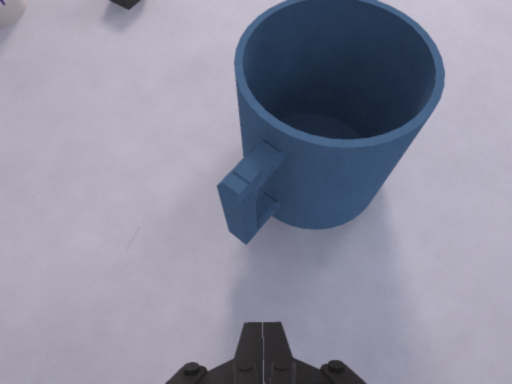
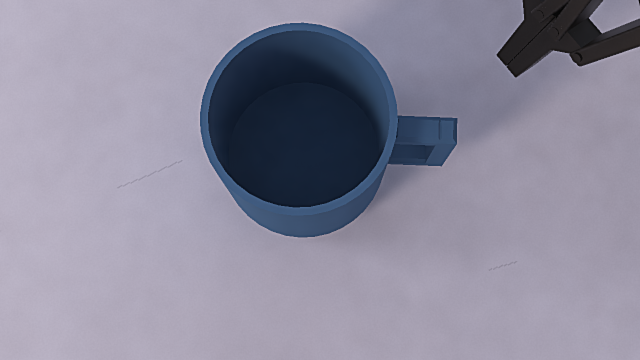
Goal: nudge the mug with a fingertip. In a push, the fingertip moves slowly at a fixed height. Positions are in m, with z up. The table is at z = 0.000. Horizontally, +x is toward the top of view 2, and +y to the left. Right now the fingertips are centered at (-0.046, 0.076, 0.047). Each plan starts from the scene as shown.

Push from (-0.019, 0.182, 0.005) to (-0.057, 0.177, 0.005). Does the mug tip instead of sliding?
No.

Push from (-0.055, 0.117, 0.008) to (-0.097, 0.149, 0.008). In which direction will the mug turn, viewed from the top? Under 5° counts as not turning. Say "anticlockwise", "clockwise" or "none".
clockwise

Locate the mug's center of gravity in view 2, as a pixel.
(313, 142)

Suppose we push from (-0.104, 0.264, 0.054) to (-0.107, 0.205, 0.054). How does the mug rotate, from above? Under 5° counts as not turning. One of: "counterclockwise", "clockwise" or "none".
counterclockwise

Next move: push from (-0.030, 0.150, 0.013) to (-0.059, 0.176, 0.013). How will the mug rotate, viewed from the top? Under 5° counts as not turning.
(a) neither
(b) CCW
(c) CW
b
